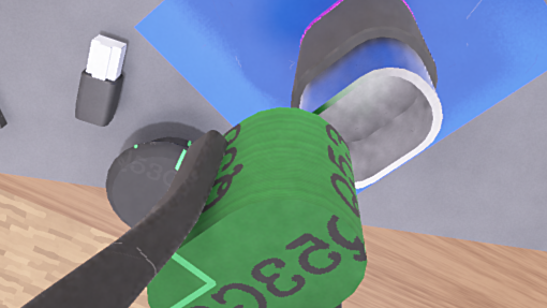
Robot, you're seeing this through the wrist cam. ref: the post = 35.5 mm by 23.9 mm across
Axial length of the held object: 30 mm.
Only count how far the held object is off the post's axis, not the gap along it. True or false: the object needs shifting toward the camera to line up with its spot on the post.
True
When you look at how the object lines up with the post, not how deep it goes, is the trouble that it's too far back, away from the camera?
Yes
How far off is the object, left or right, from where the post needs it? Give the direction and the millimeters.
23.0 mm left
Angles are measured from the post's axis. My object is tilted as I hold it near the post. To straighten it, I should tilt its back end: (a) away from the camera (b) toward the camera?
b
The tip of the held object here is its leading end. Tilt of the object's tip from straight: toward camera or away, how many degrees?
Toward, 4°
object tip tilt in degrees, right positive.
-4
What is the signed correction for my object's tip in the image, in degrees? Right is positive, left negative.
4°
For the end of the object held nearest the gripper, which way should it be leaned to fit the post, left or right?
left
